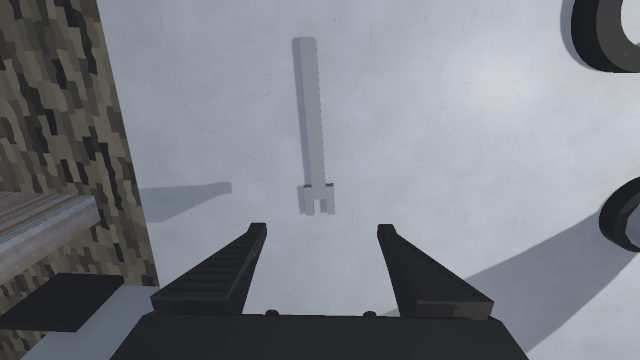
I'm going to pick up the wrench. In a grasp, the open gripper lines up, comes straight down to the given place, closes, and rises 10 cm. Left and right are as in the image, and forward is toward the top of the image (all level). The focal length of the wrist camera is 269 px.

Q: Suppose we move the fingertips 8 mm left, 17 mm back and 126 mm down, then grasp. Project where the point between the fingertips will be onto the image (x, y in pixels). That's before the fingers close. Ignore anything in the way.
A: (315, 180)

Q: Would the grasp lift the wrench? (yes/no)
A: yes

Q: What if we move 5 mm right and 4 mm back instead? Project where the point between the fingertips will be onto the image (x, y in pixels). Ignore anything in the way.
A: (330, 234)

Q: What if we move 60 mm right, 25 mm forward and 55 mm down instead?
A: (401, 162)

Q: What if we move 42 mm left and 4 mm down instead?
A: (254, 225)

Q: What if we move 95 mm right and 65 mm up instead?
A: (570, 323)

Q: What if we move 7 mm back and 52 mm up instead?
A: (321, 308)

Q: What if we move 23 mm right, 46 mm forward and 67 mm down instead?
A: (351, 132)

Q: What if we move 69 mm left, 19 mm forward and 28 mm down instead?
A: (221, 182)

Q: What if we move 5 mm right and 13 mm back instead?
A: (330, 247)
